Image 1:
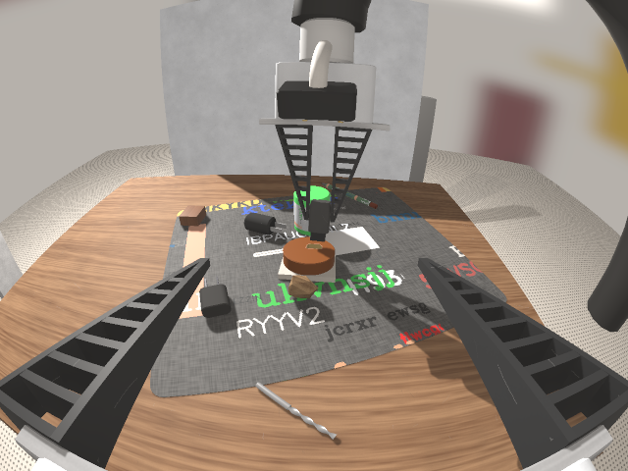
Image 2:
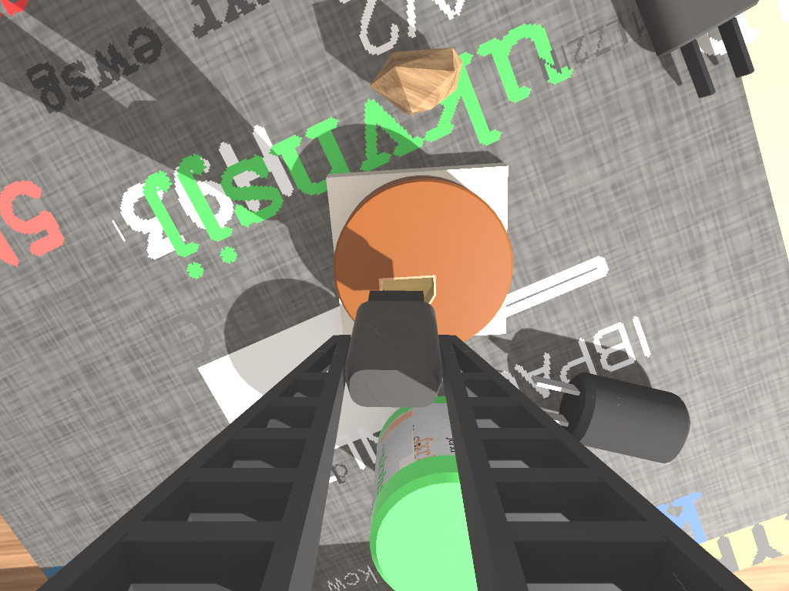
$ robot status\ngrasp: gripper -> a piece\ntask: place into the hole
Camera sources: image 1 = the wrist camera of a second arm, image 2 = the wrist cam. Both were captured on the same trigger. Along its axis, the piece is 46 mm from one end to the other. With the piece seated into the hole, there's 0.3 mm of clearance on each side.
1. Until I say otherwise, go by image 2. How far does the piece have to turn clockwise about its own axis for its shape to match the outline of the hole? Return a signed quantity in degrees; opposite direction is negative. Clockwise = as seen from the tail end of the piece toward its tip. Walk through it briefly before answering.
Across its tip, its midline runs from (370, 303) to (422, 304)
Matched to the hole, that would run from (370, 305) to (422, 302)
So it's rolled about 4° clockwise
=> -4
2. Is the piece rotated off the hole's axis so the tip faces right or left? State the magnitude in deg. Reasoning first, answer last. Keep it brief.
Tip at (396, 304)
30 mm back along its center line: (394, 353)
If it were straight, that would be at (396, 343)
The difference has a component of 2.7 px left
At about 3.86 px/mm, that's 2.7 / 3.86 = 0.7 mm
Its tail end leans asin(0.7 / 30) = 1° that way, so its tip points right
=> Right, 1 degree
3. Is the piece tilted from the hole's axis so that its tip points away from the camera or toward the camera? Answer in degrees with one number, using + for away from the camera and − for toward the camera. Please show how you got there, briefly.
If it were straight, the piece would be seen about 20° from end-on
It's seen about 25° from end-on
Its tail end leans 25 - 20 = 5° away from the camera, so its tip points toward the camera
=> -5
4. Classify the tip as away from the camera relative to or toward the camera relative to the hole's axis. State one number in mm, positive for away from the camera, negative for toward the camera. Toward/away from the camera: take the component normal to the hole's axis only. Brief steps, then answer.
Image 2: tip at (396, 304), hole at (408, 293)
Image 1: tip at (317, 239), hole at (314, 246)
Let g be the gap along the axis, d the offset away from image 2's camera, and s the offset to the right in image 2
s ≈ -3.9 mm
In image 2 it looks 3.1 mm out along the axis: 0.32 g + 0.95 d + 0.04 s = 3.1
In image 1 it looks 7.8 mm out along the axis: 0.86 g + 0.5 d + 0.03 s = 7.8
Solving: g = 9.0 mm, d = 0.4 mm
=> 0.4
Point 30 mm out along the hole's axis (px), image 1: (315, 222)
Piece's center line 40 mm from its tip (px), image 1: (320, 206)
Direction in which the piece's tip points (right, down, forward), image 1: [-0.06, 0.92, 0.38]
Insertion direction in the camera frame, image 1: [-0.03, 0.88, 0.47]
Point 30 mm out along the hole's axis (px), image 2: (410, 327)
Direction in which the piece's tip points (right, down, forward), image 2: [0.02, -0.41, 0.91]
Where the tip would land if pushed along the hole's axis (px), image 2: (396, 295)
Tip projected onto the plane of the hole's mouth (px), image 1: (317, 246)
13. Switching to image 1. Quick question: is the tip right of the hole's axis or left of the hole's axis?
Right
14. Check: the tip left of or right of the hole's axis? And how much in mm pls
Right, 3.9 mm
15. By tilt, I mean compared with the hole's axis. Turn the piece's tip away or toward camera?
away
